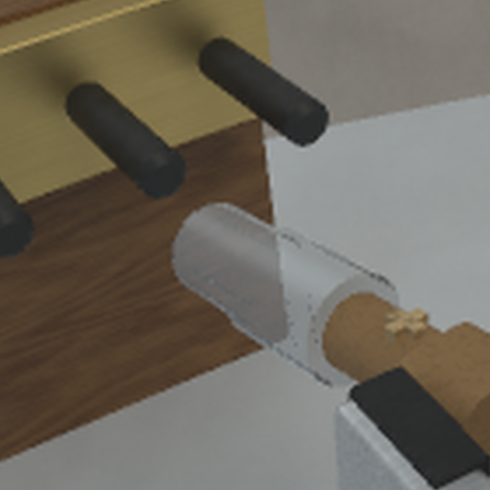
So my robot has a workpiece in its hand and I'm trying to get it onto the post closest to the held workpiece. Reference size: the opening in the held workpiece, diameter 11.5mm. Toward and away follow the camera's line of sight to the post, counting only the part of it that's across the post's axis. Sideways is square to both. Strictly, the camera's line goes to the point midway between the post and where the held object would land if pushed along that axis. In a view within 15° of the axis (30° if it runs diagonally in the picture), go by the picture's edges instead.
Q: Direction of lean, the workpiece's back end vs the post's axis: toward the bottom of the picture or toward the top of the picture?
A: Up
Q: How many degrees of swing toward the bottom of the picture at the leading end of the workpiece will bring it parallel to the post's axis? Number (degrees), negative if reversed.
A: -9.4
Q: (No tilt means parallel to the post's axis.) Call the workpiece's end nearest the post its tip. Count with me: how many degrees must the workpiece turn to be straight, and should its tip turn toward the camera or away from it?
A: 1.6 degrees, away from the camera.
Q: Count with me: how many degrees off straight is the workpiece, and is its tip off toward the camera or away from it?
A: 1.6 degrees, toward the camera.
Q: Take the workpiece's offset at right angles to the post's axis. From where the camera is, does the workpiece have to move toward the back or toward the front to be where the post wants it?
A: back
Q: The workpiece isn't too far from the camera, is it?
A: No, it isn't.
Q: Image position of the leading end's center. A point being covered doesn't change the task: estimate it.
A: (210, 246)
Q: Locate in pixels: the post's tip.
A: (166, 178)
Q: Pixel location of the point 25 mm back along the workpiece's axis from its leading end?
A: (289, 292)
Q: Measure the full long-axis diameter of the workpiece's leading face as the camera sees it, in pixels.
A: 93
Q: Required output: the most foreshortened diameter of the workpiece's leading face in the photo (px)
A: 70
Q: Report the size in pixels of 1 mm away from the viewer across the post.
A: 3.9
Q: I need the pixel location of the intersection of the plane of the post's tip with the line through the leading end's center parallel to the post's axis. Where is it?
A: (148, 185)
